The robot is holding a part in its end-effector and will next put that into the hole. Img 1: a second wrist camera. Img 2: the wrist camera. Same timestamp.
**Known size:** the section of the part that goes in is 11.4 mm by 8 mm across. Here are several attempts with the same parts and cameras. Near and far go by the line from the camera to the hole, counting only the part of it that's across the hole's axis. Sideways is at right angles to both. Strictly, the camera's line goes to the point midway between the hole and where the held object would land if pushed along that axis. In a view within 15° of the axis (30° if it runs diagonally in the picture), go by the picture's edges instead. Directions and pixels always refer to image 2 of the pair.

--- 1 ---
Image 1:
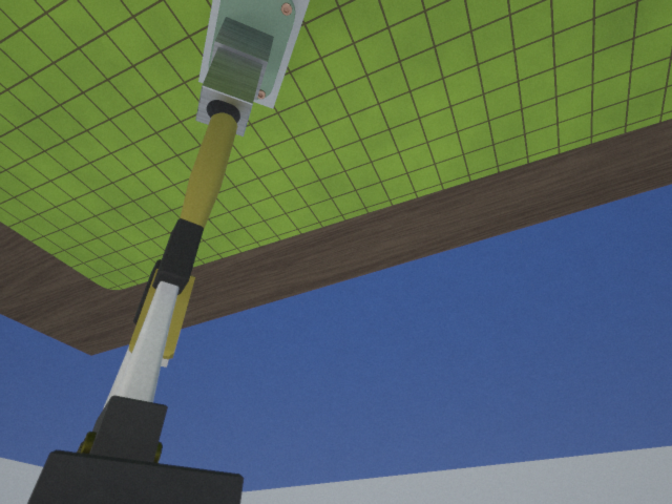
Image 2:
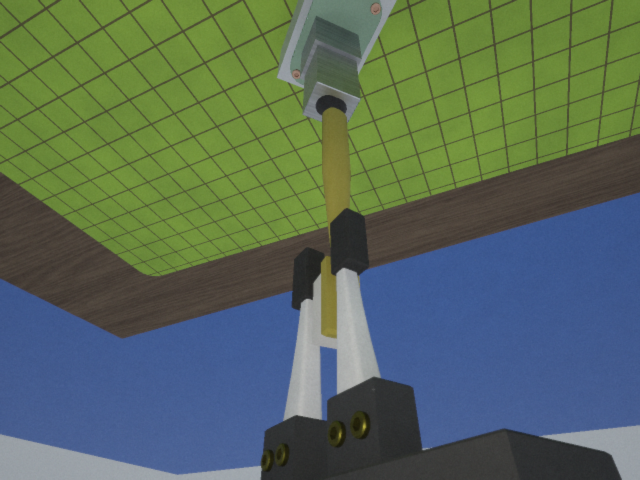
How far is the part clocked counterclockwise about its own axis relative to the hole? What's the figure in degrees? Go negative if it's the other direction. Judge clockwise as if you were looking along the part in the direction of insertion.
0.0
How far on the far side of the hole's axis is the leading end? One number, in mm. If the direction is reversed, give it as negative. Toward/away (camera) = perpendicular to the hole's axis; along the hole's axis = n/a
0.7
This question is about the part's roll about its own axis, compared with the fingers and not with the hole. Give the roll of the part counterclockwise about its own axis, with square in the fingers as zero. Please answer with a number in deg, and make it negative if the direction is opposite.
10.1
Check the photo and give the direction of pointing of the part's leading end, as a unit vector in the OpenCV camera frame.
[0.00, -0.76, 0.65]

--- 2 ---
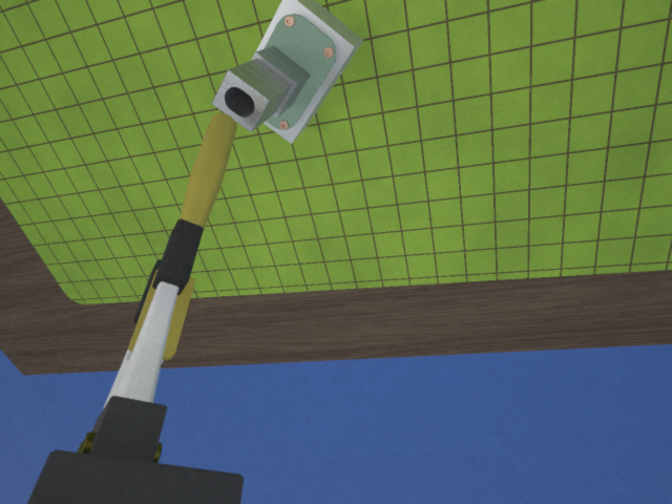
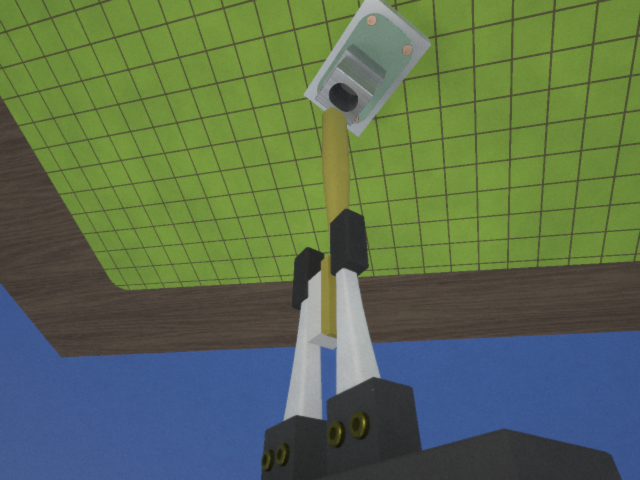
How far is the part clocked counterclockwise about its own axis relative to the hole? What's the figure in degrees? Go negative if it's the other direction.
0.0
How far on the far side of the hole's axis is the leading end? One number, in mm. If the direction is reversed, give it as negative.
5.2
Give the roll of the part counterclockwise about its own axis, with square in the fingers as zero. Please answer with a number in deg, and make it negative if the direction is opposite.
0.0
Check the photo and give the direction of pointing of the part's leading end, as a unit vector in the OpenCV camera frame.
[0.00, -0.76, 0.65]
